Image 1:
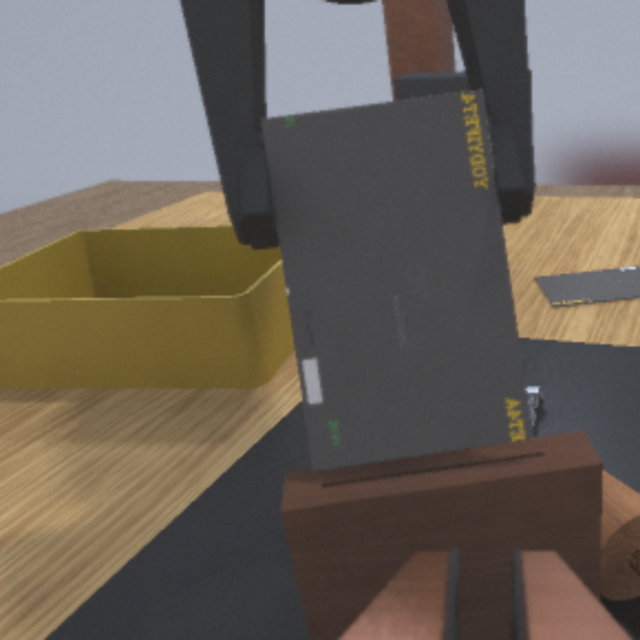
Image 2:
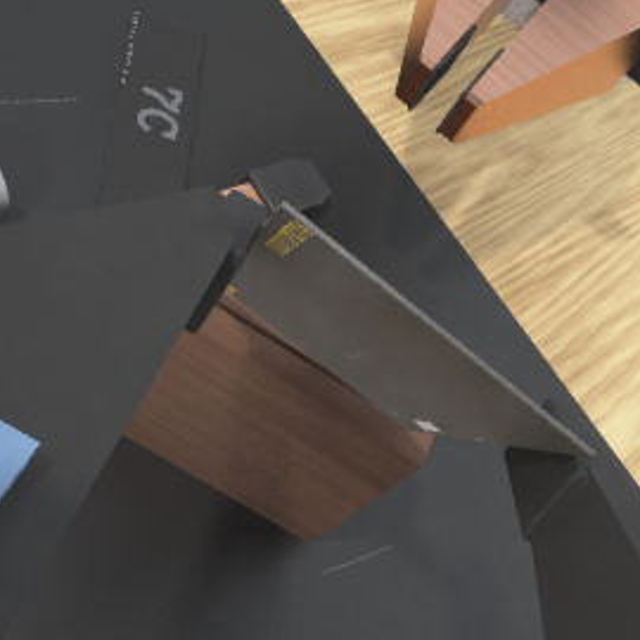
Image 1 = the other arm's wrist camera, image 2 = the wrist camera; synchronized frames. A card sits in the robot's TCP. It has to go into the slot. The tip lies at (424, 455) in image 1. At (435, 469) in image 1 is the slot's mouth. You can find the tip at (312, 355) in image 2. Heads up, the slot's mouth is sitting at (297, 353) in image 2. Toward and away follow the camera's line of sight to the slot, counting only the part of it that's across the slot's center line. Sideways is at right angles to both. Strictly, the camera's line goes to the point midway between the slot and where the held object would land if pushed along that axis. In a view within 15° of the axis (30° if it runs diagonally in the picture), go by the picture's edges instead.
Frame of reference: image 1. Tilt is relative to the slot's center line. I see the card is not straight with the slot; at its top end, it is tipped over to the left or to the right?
It is tipped to the left.
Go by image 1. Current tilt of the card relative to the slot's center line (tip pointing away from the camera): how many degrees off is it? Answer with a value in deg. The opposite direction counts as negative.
-27
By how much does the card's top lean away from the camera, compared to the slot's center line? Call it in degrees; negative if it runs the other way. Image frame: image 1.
27
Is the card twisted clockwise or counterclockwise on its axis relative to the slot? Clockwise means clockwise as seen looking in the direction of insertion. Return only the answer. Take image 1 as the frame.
Clockwise
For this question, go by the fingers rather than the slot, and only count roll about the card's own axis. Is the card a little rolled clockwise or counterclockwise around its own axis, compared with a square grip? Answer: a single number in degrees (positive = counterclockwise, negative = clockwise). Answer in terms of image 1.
-5
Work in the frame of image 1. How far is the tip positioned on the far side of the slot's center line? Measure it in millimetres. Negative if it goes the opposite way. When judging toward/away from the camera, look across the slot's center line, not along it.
0.9
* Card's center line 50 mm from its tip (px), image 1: (394, 251)
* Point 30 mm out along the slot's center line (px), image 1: (423, 359)
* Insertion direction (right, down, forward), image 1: [0.06, 0.89, 0.46]
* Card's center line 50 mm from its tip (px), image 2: (373, 345)
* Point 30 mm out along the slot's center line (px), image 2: (358, 288)
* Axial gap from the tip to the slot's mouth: 3.9 mm
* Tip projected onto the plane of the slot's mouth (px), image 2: (305, 362)
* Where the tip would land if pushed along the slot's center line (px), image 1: (425, 468)
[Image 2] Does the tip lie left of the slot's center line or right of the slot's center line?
Right
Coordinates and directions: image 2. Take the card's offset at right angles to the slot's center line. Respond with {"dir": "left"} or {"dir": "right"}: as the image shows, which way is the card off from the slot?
{"dir": "right"}
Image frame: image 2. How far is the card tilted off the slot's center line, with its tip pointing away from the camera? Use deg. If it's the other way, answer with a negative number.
26
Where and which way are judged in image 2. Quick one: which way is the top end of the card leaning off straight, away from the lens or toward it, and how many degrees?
Toward the lens, 26°
